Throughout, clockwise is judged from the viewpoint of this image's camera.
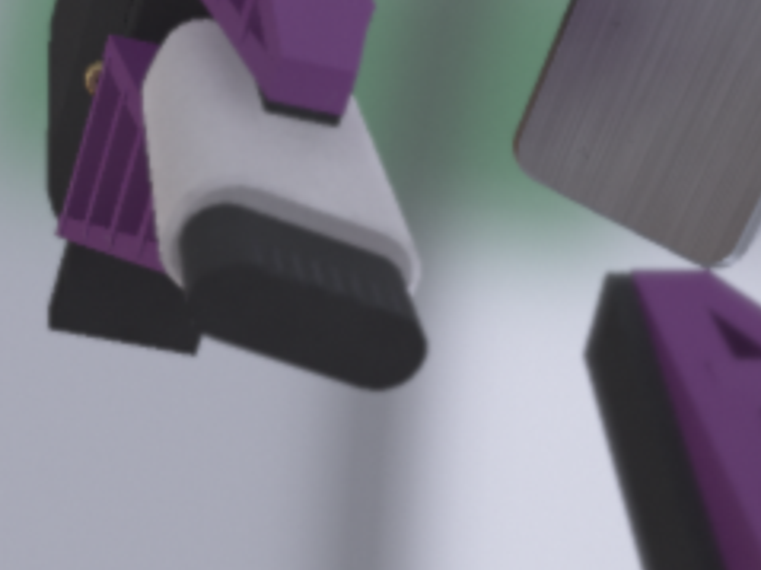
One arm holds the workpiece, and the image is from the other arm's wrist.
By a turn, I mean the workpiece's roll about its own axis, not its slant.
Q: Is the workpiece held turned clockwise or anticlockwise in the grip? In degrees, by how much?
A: 9° clockwise
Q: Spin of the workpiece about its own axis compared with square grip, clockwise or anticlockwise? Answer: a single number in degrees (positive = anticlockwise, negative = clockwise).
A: -9
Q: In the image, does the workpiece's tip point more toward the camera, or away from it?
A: Toward
